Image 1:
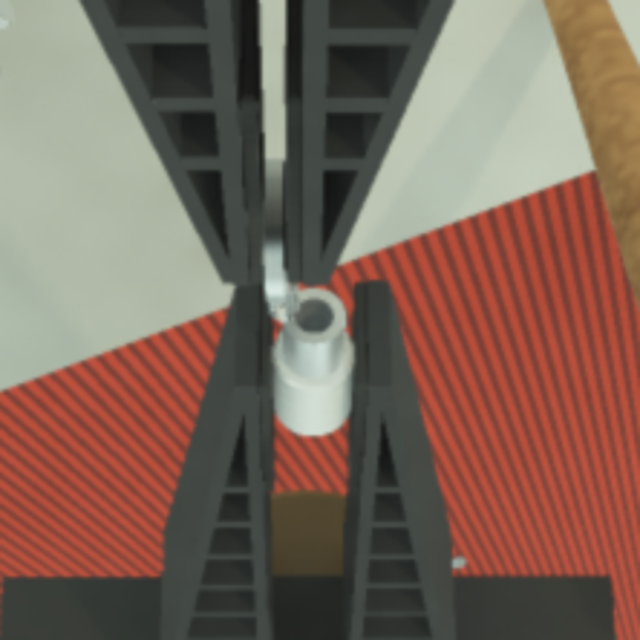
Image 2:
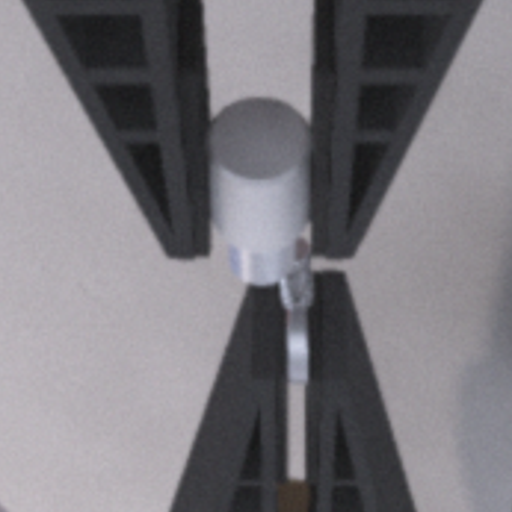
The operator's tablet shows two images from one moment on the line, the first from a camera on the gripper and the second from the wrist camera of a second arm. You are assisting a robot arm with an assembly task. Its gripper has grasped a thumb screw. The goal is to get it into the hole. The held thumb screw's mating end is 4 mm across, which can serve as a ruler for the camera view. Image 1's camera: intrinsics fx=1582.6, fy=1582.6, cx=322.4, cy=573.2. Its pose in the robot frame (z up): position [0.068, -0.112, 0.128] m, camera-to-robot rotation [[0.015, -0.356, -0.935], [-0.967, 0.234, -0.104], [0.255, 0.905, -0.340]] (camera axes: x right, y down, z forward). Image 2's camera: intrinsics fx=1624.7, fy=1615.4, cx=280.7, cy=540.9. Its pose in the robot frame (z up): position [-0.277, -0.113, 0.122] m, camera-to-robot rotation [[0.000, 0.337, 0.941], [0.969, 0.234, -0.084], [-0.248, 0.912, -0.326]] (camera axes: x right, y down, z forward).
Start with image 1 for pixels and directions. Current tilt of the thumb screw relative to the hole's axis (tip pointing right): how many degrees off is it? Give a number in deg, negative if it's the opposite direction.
2

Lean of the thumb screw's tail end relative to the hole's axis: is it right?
no

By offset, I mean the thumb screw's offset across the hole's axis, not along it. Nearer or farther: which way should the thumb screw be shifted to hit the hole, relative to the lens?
Nearer

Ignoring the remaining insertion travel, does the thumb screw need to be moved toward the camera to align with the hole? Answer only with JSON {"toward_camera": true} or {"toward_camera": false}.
{"toward_camera": true}

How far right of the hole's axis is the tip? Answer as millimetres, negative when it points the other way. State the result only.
-3.8

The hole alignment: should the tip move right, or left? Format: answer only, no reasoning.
right

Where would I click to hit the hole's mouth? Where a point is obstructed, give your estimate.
(314, 315)

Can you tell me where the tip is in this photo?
(284, 308)

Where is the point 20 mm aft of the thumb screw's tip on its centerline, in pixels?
(276, 220)

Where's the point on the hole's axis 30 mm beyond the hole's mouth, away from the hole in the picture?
(316, 176)

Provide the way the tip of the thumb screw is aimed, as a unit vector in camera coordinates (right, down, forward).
[0.02, 0.35, 0.94]

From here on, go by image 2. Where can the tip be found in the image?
(293, 248)

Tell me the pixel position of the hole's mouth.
(261, 254)

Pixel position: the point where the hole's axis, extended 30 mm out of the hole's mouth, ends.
(264, 366)

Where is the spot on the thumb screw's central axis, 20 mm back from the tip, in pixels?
(298, 327)

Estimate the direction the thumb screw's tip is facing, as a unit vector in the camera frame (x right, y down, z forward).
[-0.04, -0.34, -0.94]

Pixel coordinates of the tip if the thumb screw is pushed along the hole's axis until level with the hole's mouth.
(293, 247)

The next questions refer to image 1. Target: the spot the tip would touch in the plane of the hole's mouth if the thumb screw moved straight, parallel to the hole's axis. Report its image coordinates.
(284, 309)
